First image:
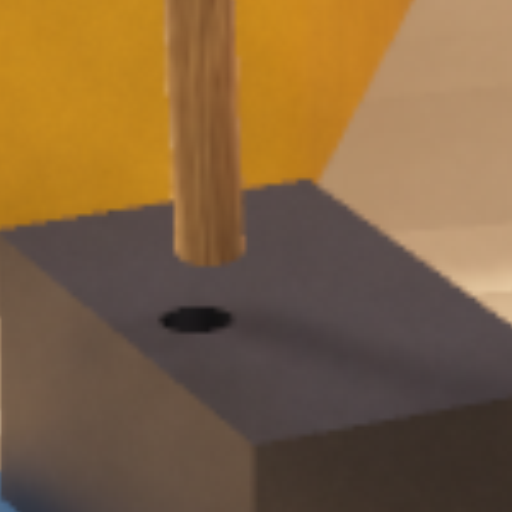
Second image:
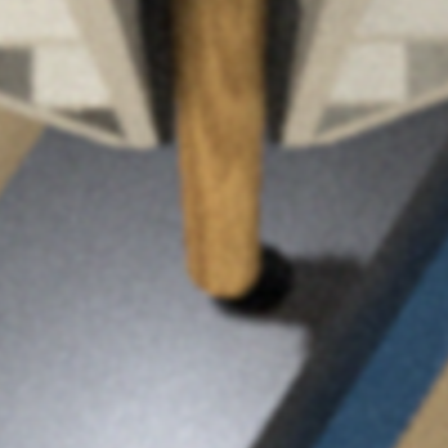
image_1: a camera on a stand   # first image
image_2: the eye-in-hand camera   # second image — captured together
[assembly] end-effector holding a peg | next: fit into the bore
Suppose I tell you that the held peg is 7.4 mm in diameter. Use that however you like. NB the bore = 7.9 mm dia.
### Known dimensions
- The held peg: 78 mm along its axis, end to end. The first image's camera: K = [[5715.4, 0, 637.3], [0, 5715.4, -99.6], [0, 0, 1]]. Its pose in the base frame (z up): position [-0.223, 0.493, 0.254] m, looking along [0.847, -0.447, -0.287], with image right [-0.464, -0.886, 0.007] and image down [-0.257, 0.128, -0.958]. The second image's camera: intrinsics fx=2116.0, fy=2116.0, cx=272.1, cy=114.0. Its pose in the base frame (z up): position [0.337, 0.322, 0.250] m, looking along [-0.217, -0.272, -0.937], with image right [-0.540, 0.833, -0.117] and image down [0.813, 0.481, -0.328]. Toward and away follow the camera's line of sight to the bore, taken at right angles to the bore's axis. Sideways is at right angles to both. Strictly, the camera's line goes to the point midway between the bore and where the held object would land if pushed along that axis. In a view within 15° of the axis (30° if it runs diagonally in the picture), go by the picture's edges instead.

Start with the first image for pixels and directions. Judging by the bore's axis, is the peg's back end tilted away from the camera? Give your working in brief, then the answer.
If it were straight, the peg would be seen about 70° from end-on
It's seen about 62° from end-on
Its back end leans 70 - 62 = 8° toward the camera, so its bottom points away from the camera
Answer: no
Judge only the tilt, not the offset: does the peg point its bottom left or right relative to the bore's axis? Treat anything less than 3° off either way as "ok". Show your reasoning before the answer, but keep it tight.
Bottom at [210, 249]
20 mm back along its center line: [202, 82]
If it were straight, that would be at [207, 71]
The difference has a component of 5.0 px left
At about 9.51 px/mm, that's 5.0 / 9.51 = 0.5 mm
Its back end leans asin(0.5 / 20) = 1° that way, so its bottom points right
Answer: ok
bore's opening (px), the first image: [197, 319]
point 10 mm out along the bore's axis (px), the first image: [195, 231]
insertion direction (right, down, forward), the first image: [-0.01, 0.96, 0.29]
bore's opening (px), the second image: [257, 278]
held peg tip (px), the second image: [222, 262]
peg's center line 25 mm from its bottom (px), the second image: [221, 174]
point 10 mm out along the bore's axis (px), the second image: [245, 253]
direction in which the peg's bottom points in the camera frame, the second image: [-0.02, 0.39, 0.92]
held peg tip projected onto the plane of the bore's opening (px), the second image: [231, 279]
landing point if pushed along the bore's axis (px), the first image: [211, 311]
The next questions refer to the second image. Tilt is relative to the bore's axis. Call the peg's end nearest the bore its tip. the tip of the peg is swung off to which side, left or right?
left
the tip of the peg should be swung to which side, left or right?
right
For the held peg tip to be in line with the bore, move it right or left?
right
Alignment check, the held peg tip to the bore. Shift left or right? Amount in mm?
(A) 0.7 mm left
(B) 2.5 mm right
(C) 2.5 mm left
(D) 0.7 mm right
B
